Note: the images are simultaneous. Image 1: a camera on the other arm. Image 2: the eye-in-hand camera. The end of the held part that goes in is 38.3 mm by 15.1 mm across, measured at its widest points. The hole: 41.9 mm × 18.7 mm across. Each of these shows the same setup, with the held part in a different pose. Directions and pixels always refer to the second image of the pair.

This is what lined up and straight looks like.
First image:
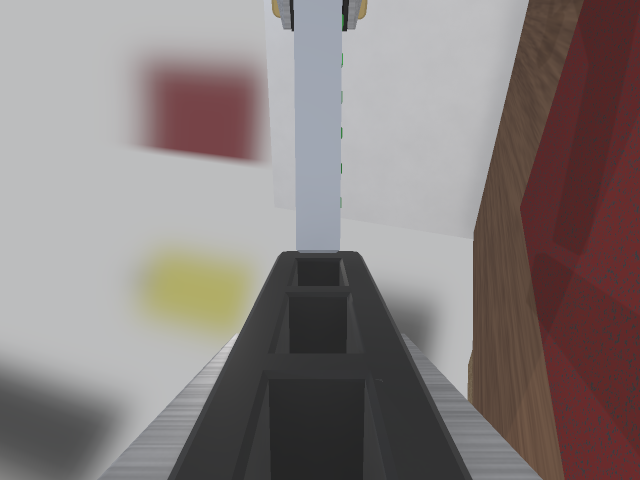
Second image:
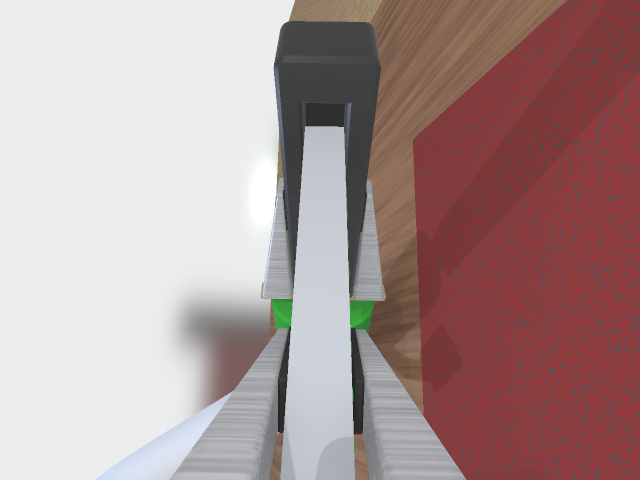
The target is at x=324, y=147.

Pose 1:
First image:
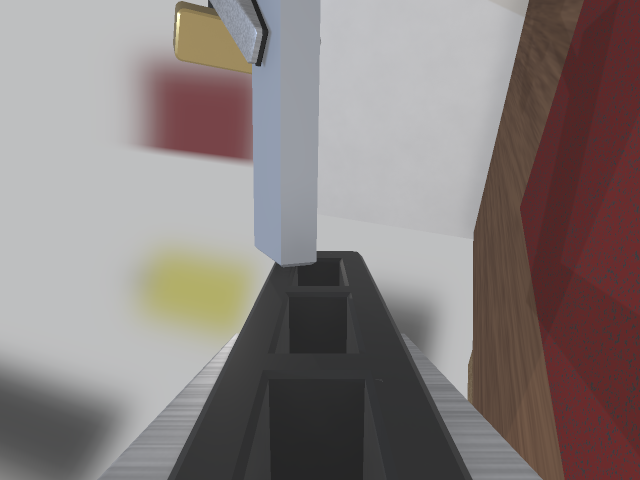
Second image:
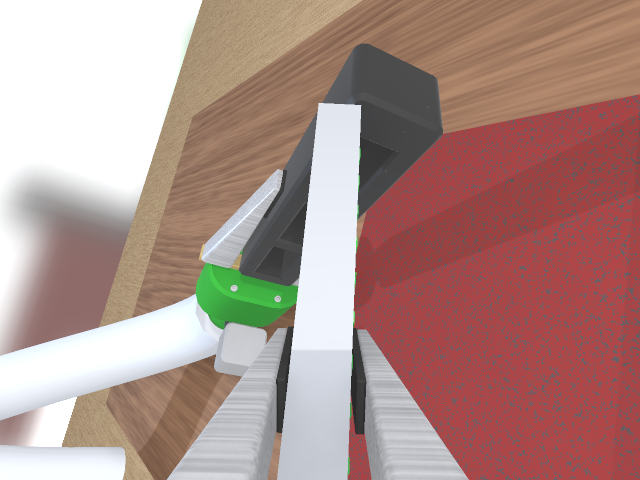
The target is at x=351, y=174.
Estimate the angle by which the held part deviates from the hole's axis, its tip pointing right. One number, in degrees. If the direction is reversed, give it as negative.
0

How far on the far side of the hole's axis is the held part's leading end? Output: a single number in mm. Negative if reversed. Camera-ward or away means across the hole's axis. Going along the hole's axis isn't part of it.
-23.0

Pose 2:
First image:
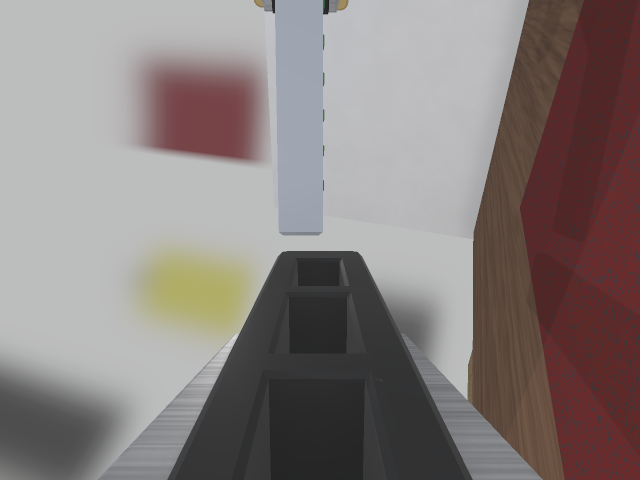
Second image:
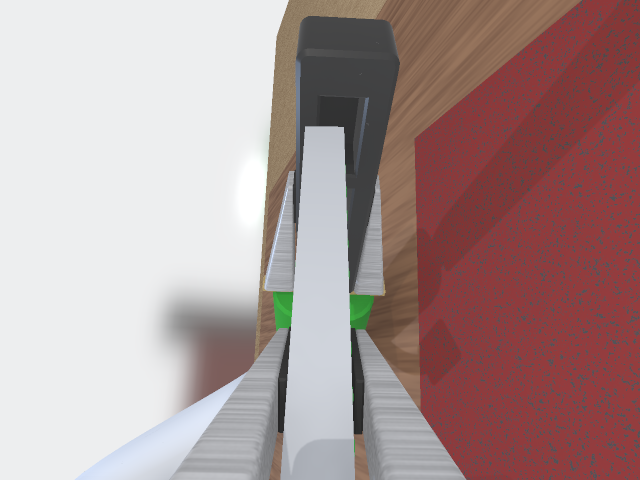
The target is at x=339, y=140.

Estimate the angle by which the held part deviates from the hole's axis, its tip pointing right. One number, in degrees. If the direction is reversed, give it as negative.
0

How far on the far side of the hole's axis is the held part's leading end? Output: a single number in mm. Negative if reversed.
-1.0
